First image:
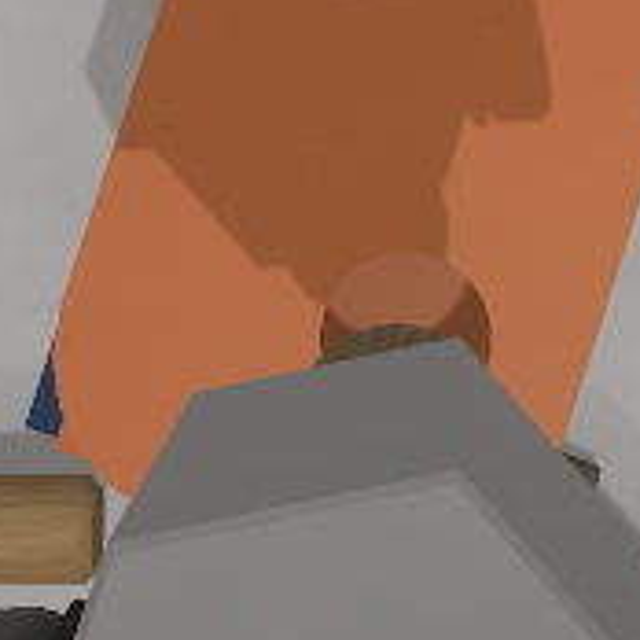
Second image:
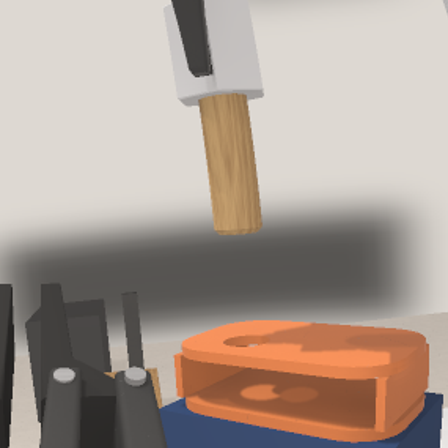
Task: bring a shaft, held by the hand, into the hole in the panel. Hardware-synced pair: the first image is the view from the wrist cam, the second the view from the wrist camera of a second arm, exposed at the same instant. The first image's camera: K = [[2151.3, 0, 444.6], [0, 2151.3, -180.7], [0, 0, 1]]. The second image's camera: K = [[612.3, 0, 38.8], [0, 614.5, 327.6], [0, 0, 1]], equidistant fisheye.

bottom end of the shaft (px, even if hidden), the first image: [396, 422]
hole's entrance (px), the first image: [406, 338]
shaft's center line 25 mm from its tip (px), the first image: [386, 503]
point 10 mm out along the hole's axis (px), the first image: [403, 358]
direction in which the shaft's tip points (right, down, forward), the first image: [0.01, 0.05, 1.00]
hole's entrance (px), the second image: [247, 340]
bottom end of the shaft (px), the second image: [238, 233]
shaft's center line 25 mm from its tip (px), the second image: [230, 160]
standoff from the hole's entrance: 37.5 mm
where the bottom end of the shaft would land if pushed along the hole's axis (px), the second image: [247, 340]
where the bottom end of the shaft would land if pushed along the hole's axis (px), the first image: [407, 337]
